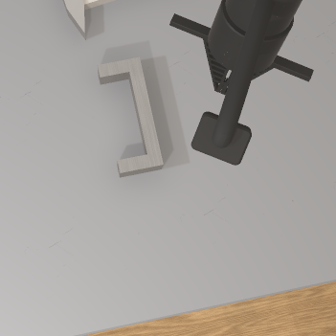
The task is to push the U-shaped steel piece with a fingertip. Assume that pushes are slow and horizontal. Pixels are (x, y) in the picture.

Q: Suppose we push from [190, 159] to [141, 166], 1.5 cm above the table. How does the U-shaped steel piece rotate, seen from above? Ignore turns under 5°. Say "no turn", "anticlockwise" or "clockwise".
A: clockwise
